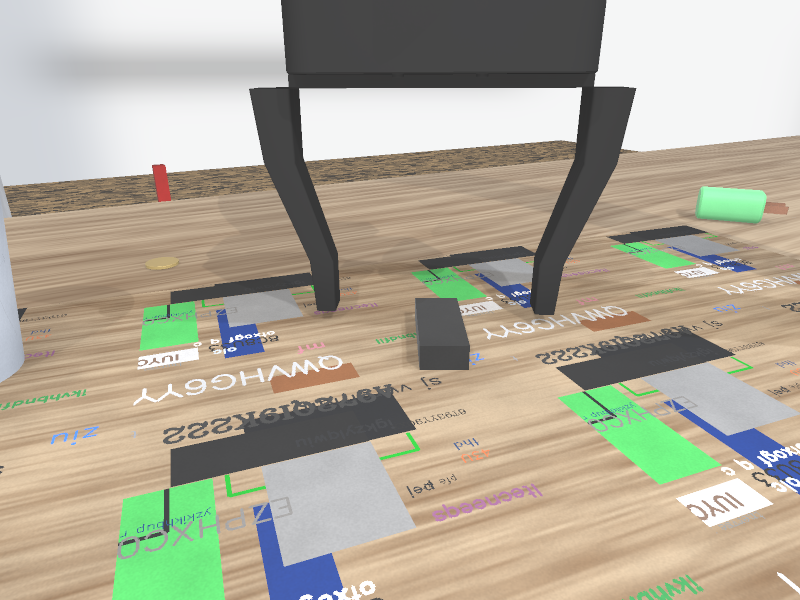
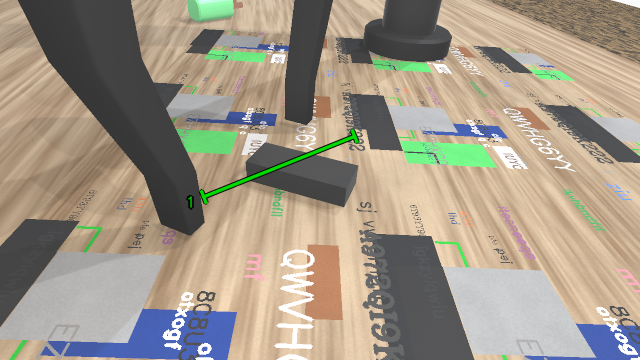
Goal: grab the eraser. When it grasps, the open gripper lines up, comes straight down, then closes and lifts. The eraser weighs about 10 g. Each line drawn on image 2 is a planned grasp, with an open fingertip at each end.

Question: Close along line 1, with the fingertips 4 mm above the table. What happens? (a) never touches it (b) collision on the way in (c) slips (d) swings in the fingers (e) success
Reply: e
